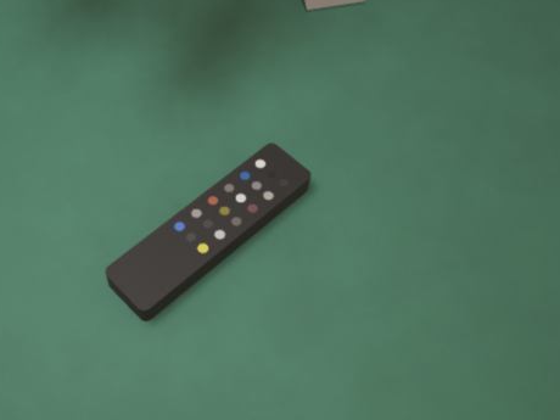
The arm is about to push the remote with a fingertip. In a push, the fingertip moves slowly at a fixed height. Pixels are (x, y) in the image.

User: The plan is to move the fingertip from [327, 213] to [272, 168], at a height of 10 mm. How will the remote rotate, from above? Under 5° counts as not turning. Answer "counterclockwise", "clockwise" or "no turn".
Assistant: counterclockwise
